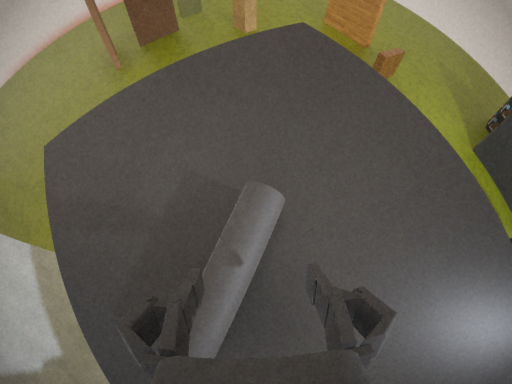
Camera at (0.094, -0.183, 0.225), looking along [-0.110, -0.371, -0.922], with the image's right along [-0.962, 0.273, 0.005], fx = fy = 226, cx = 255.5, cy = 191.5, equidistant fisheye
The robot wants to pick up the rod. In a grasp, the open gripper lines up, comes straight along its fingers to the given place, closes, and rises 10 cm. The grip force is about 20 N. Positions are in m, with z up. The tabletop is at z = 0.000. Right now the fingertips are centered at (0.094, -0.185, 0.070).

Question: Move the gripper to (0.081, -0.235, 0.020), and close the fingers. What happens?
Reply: It swings in the fingers, since they grip too far from its center of mass.
